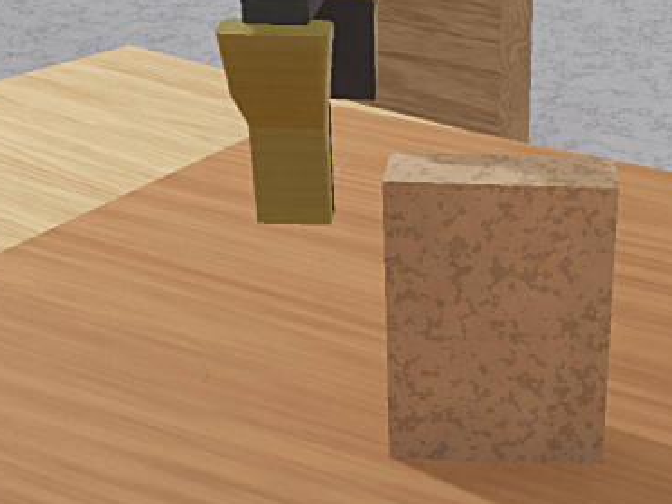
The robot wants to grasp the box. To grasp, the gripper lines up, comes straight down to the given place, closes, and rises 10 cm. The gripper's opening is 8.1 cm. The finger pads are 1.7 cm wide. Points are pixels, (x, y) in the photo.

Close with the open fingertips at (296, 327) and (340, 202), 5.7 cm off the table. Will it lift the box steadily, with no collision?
No
